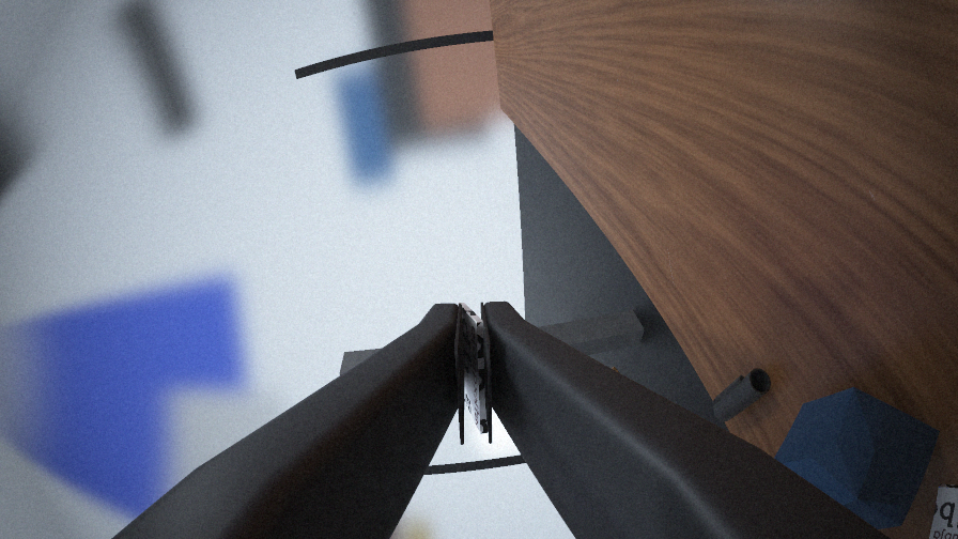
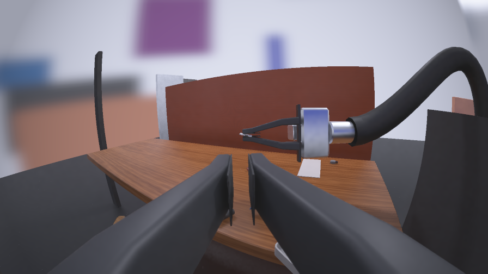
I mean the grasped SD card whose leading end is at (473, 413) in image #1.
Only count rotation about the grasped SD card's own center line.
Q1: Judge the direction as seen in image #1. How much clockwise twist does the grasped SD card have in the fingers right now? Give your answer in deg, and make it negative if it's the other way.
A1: -13
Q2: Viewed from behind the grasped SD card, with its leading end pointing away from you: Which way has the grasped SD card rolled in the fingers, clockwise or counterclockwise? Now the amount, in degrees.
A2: 13° counterclockwise
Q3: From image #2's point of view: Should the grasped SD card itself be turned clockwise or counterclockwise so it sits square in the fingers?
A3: counterclockwise
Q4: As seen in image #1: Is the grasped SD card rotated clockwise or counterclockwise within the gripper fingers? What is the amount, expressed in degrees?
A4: 13° counterclockwise
